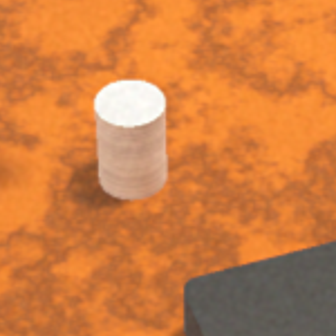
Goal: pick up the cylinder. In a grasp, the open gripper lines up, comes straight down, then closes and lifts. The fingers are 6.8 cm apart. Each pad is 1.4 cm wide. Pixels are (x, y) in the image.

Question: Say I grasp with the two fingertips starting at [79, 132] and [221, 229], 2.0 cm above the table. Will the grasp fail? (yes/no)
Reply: yes
